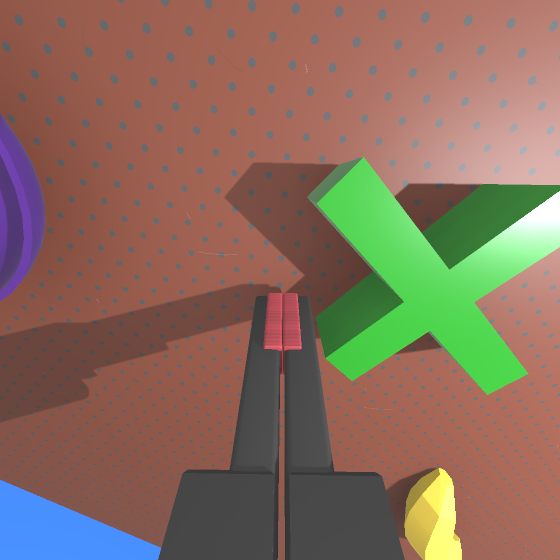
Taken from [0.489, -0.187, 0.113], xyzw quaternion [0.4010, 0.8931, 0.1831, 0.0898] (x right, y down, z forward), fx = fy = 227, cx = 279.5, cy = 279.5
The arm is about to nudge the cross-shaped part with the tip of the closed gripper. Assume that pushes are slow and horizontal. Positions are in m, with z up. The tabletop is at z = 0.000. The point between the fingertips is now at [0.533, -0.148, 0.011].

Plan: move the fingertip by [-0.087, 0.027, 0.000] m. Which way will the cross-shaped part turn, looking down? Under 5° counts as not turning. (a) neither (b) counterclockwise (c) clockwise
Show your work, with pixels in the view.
The push goes from [282, 307] to [466, 211].
In the view, it goes mostly right.
The center of mass is at [416, 284]. Projected to the push's height, it's at [409, 279].
The push's line passes above the center of mass.
Pushing right, above the center of mass, turns it clockwise.
Answer: c
